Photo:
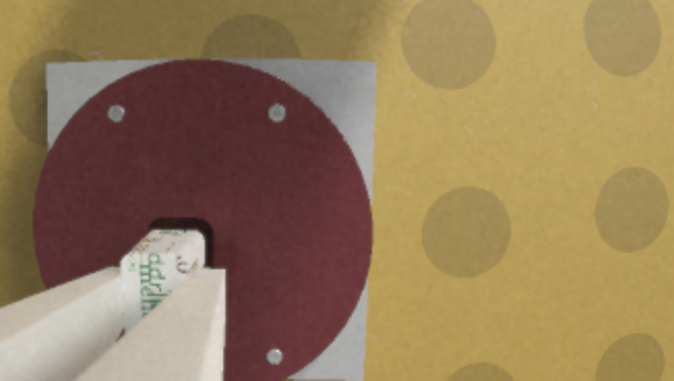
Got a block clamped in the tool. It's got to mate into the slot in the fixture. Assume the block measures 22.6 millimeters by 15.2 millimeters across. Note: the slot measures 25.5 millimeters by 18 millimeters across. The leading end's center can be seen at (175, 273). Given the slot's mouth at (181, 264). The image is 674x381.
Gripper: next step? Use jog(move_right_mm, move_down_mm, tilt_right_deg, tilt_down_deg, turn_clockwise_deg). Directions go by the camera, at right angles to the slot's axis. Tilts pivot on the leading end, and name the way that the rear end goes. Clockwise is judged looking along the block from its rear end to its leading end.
jog(0.0, -0.4, 0, 0, 0)
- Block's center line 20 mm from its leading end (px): (159, 297)
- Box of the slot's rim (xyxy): [146, 217, 215, 311]
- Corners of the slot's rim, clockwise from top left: (146, 217), (213, 218), (215, 311), (150, 309)
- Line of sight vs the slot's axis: 19°
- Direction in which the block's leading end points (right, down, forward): [-0.03, -0.28, 0.96]
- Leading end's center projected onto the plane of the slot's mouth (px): (180, 266)
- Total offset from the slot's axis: 0.4 mm
